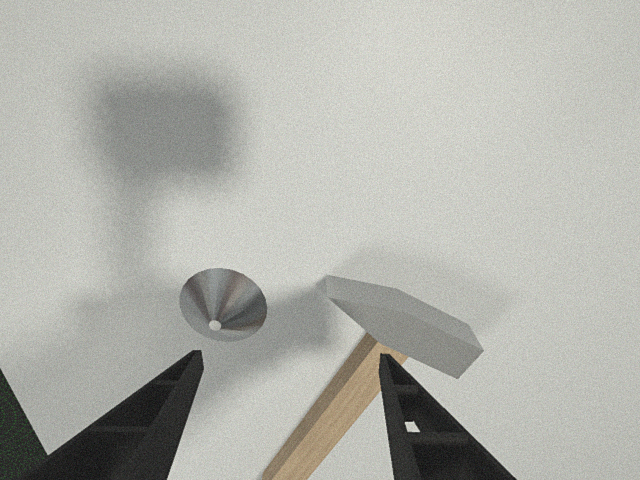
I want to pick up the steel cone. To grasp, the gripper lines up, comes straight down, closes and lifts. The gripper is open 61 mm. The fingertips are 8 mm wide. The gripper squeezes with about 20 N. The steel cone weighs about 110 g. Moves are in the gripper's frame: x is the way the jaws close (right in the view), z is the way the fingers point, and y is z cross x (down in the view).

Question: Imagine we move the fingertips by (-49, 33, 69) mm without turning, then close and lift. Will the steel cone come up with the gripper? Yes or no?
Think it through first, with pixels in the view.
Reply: Open fingertips: (160, 317) and (269, 319)
Their height above the table: 11 mm
Way in: clear.
The fingers overlap it by 6 mm from their tips.
They meet a corner or a slope.
That's too steep for friction to hold.
Answer: No
